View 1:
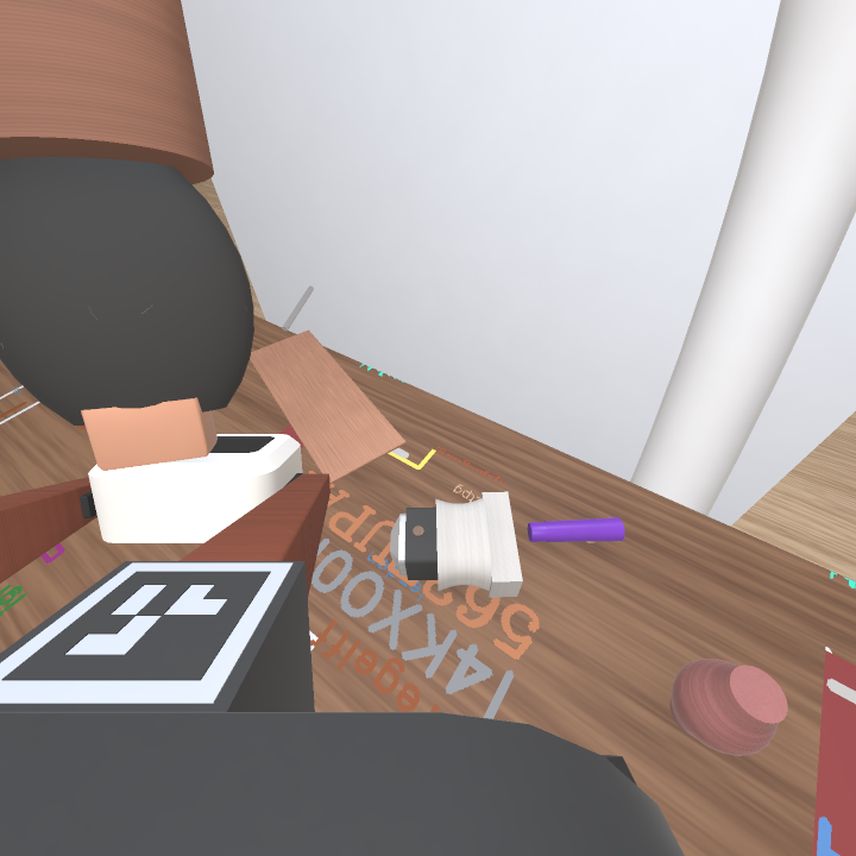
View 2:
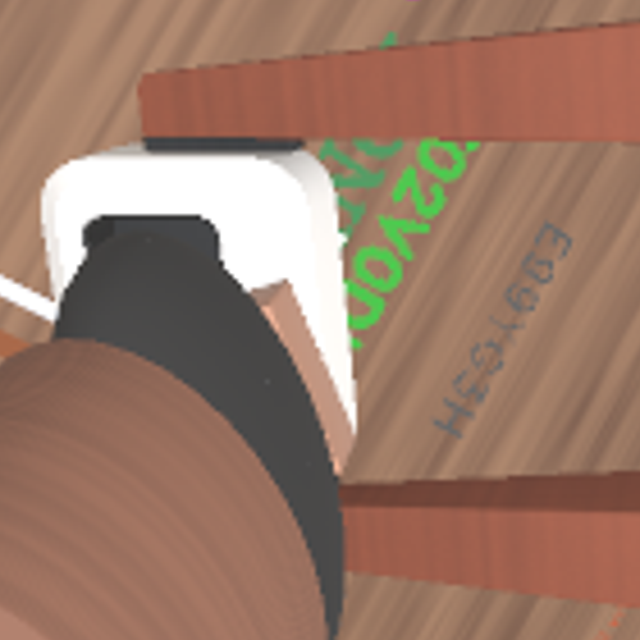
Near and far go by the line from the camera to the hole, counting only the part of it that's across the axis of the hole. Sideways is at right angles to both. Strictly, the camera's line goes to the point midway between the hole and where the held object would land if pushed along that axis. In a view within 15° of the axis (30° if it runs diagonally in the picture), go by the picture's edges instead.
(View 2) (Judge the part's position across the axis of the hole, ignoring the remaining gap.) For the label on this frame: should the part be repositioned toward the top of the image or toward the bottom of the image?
Top
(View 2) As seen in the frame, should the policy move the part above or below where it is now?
Above
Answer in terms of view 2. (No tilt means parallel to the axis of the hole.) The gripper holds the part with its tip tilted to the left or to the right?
The tip is tilted to the left.
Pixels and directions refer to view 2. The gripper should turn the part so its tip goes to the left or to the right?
So the tip goes to the right.
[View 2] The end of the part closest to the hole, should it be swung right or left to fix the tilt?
It should be swung right.
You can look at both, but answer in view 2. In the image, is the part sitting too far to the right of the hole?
Yes
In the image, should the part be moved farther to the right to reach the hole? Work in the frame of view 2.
No
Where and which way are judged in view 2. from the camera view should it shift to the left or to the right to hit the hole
to the left
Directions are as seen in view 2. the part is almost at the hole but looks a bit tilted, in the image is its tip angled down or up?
its tip is angled up.
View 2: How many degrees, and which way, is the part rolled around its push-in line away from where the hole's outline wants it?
15.9° counterclockwise.
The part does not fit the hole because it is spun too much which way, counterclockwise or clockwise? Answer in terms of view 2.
counterclockwise
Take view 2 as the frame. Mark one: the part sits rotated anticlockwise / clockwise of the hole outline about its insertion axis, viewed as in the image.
anticlockwise
